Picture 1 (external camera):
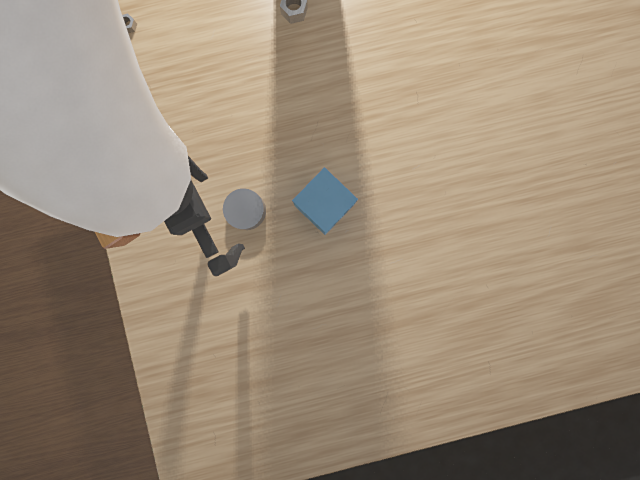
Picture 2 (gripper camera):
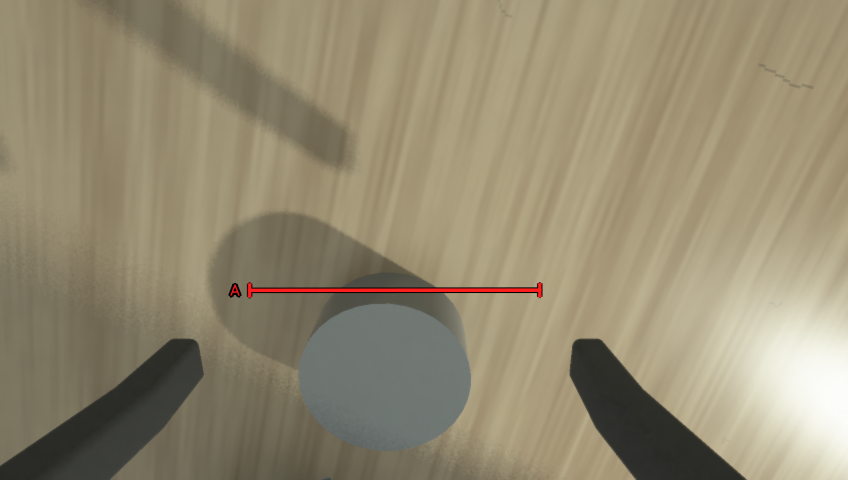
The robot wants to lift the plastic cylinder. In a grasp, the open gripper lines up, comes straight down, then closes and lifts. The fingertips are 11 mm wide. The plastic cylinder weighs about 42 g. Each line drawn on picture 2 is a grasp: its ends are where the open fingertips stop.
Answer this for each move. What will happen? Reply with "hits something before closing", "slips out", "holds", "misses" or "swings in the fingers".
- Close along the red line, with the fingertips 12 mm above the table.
slips out
